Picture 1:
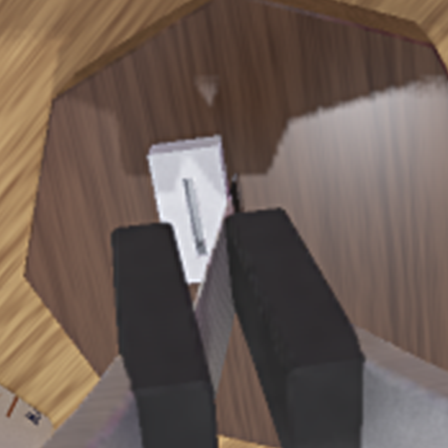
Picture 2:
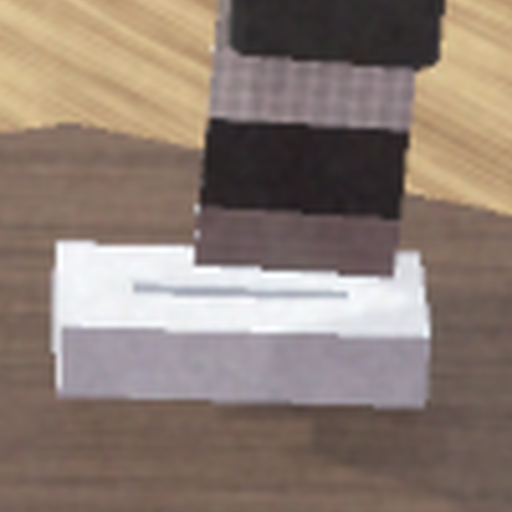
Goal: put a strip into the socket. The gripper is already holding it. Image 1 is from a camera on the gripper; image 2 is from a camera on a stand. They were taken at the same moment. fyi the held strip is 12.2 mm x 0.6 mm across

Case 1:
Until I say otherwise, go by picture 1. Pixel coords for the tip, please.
[242, 211]
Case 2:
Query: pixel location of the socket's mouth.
[195, 217]
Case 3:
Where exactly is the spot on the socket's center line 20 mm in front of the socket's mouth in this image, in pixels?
[181, 275]
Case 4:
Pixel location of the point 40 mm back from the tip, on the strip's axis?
[207, 343]
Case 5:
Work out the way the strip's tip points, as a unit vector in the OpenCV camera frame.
[0.19, -0.34, 0.92]
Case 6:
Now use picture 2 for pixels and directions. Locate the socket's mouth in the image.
[241, 289]
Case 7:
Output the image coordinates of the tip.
[293, 270]
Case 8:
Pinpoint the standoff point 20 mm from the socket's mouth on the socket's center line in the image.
[257, 4]
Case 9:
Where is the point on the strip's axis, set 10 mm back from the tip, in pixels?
[308, 122]
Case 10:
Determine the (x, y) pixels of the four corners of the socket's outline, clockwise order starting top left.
[133, 280], [347, 286], [348, 298], [134, 292]
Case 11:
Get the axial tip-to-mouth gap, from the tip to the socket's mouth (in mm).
5.9 mm
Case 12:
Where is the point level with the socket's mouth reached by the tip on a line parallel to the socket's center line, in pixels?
[288, 353]
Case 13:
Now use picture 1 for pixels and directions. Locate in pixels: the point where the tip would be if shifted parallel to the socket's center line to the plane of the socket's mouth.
[244, 196]
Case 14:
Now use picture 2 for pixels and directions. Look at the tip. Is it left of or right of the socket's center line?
right
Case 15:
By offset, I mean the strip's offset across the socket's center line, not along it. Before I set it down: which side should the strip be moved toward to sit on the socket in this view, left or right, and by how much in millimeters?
Left, 3.1 millimeters
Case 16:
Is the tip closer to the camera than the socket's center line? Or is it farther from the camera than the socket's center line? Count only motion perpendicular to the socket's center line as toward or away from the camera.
closer
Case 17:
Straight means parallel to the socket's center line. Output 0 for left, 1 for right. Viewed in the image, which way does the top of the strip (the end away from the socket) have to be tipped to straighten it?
0
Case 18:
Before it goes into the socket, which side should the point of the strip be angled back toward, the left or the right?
It should be angled back toward the right.
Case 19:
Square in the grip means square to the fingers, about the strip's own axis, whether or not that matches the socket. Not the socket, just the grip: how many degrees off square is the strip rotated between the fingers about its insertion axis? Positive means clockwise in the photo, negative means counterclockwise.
-4.5°
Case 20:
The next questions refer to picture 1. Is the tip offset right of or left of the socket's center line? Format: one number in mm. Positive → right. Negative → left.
7.1
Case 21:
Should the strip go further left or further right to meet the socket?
left
